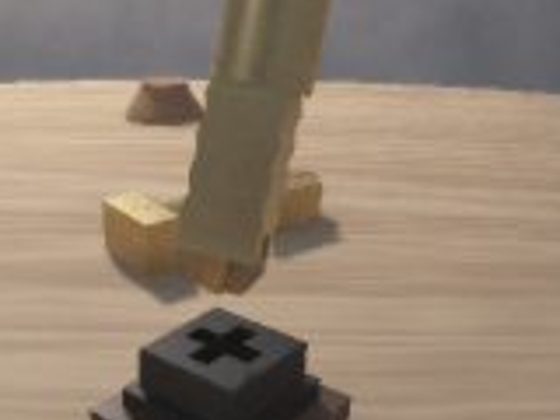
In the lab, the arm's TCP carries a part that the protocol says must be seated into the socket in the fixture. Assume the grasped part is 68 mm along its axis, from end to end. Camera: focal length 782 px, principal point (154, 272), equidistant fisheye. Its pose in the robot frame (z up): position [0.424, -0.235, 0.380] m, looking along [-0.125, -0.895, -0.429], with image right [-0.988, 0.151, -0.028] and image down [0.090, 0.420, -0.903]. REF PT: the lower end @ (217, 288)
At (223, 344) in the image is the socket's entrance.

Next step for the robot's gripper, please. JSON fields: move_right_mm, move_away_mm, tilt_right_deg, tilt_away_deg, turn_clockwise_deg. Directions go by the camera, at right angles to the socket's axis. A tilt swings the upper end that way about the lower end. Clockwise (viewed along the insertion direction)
{"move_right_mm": 1.0, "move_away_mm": 1.3, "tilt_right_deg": -11, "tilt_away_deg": -13, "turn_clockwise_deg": 25}

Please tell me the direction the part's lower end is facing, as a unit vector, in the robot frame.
[0.24, 0.17, -0.95]

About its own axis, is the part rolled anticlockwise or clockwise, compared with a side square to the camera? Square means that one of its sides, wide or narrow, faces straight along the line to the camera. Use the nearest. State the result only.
clockwise

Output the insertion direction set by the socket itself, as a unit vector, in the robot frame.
[0.00, 0.00, -1.00]

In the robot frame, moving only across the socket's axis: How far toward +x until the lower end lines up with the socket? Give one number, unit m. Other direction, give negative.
-0.0013
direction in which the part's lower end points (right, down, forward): [-0.19, 0.96, 0.22]
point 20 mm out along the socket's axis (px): (225, 227)
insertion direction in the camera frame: [0.03, 0.90, 0.43]
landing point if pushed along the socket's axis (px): (217, 348)
